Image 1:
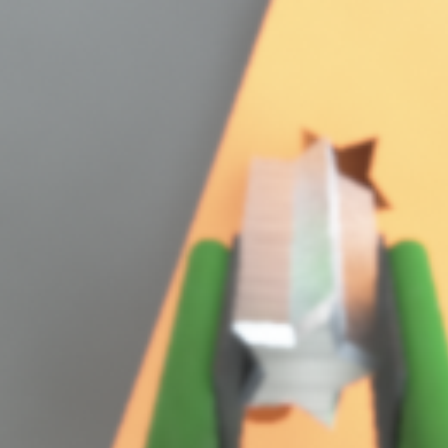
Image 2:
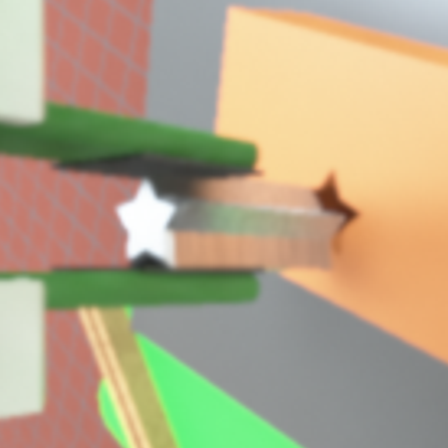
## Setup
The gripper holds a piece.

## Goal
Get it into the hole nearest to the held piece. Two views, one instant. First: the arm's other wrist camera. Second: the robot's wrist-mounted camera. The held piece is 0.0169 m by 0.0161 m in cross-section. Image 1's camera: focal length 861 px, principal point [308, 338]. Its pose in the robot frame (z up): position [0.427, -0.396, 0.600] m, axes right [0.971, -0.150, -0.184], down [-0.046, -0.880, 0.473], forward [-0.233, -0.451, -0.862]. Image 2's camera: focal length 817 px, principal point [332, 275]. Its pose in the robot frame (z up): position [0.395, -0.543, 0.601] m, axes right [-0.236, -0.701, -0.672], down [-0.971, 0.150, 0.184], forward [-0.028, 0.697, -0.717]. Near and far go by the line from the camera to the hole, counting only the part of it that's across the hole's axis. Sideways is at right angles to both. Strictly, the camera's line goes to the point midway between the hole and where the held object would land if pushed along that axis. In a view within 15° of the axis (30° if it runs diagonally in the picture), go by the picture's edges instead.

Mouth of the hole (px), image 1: [335, 182]
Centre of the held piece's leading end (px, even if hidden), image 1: [306, 189]
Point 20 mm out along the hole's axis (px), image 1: [309, 235]
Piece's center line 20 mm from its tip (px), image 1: [305, 262]
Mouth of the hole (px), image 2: [326, 213]
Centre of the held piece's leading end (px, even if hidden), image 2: [313, 233]
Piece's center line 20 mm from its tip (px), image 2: [242, 228]
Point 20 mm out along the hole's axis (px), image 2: [250, 227]
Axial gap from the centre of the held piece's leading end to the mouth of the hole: 4.0 mm
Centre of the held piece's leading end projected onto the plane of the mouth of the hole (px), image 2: [327, 230]
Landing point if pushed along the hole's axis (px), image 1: [311, 180]

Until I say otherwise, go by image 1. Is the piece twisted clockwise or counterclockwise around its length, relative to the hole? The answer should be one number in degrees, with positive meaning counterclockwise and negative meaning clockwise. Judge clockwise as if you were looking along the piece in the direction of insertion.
21.4

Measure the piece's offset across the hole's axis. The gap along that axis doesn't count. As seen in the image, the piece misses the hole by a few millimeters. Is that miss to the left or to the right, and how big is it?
To the left, 3.1 mm

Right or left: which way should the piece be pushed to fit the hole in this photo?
It should be pushed to the right.

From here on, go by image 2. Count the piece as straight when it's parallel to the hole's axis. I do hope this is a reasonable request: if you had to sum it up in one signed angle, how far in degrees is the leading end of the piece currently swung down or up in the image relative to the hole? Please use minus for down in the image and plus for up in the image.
-9.8°
